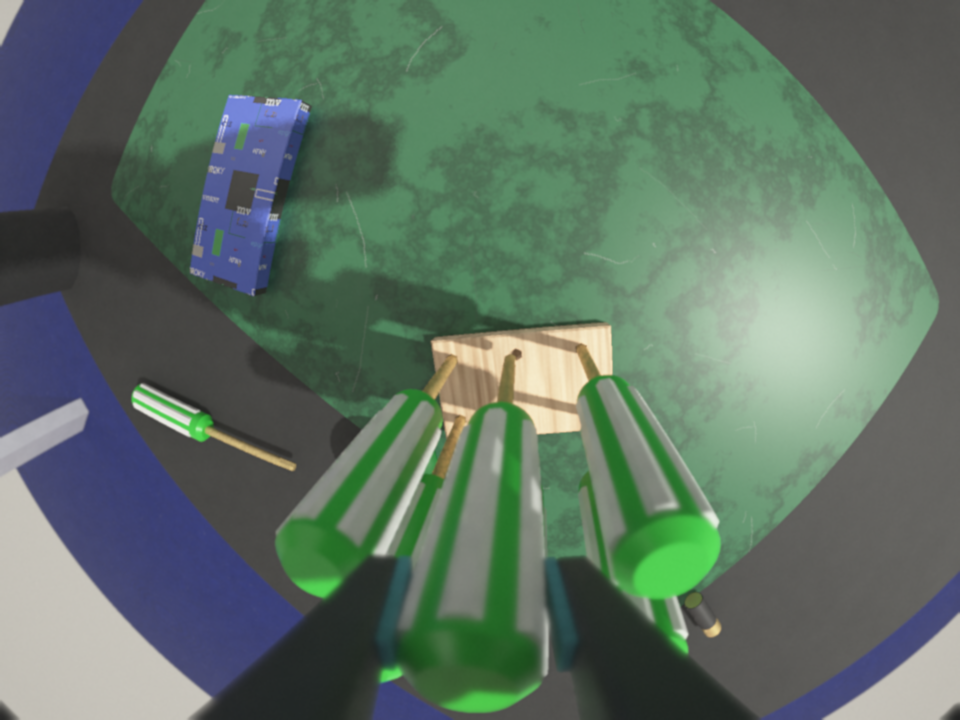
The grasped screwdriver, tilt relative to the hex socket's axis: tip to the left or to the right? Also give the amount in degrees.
Left, 1°
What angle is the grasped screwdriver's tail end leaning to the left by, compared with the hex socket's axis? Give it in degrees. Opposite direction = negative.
-1
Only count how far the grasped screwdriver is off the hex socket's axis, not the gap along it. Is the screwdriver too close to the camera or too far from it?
Too close
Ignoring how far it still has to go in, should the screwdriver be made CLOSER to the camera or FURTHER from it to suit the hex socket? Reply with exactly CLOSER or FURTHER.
FURTHER
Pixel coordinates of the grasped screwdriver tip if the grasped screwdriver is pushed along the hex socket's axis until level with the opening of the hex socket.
(511, 350)
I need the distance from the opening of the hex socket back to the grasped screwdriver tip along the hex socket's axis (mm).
14.4 mm
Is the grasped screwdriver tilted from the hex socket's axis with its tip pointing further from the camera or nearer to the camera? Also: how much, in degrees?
0°
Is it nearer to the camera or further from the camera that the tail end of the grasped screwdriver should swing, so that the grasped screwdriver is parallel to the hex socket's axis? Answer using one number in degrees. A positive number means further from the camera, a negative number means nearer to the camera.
0
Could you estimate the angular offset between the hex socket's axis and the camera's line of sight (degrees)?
15°
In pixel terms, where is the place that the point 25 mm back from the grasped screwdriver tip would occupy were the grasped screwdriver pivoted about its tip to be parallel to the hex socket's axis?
(506, 377)
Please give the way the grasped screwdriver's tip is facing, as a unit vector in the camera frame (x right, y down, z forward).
[0.10, -0.27, 0.96]
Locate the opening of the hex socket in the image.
(516, 354)
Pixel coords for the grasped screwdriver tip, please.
(509, 359)
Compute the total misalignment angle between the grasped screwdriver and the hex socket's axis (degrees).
1°
